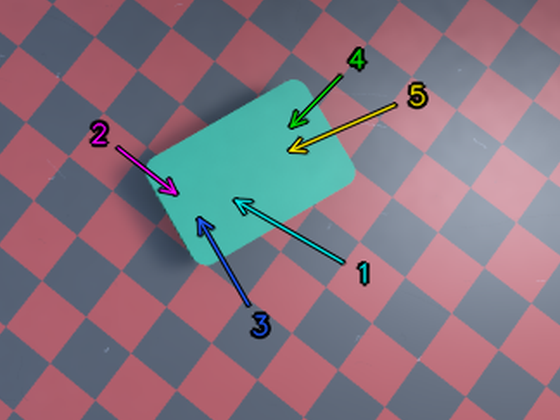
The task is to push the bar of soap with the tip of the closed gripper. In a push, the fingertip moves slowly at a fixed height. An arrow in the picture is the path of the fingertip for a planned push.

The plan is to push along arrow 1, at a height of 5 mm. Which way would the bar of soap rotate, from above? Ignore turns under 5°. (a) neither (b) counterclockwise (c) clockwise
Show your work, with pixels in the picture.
The push goes from (342, 262) to (236, 200).
In the picture, it goes mostly left.
The center of mass is at (247, 172).
The push's line passes below the center of mass.
Pushing left, below the center of mass, turns it clockwise.
Answer: c
